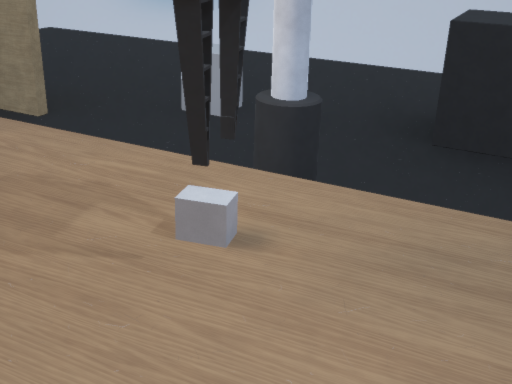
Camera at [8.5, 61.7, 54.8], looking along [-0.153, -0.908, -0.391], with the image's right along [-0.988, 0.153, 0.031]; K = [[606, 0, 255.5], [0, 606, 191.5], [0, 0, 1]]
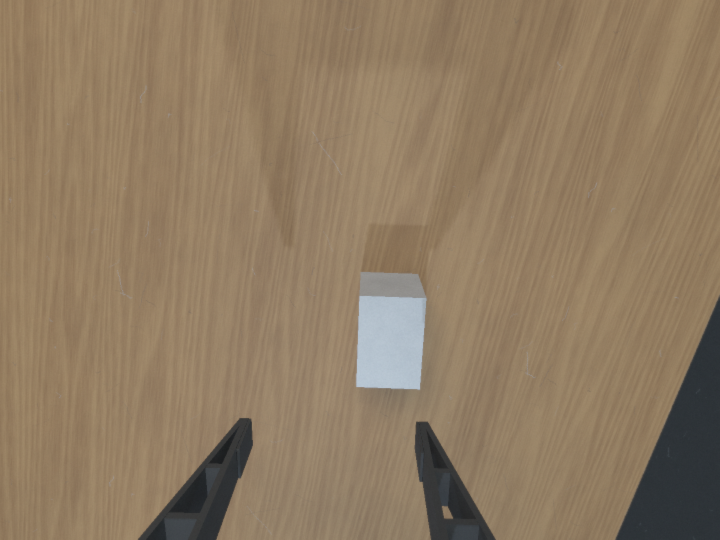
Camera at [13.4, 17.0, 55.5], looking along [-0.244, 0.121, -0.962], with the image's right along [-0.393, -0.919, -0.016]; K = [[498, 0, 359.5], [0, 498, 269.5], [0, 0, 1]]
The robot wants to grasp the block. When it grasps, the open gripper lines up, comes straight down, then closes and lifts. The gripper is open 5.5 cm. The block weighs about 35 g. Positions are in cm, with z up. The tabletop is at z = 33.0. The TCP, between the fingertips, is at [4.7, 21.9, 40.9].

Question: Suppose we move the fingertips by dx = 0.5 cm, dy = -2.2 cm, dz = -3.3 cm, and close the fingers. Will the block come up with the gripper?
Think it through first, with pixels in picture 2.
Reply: Open fingertips: [315, 352] and [455, 355]
Their height above the table: 4.5 cm
Way in: clear.
Between the pads: nothing. They close 1.0 cm short of it.
Answer: No.

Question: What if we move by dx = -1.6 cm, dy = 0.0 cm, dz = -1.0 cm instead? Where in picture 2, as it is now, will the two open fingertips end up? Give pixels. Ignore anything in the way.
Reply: [278, 450] and [428, 453]

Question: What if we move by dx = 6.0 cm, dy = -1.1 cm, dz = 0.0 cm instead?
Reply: [195, 261] and [375, 263]

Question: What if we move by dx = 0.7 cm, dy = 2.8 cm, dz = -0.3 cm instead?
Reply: [173, 436] and [331, 439]

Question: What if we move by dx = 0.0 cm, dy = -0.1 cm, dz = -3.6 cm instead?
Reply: [273, 379] and [408, 381]

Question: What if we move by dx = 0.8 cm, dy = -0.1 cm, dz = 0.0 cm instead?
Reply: [245, 412] and [409, 415]

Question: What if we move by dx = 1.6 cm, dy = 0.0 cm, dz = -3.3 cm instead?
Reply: [253, 349] and [392, 352]

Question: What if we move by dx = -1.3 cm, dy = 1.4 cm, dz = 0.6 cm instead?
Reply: [229, 488] and [393, 491]
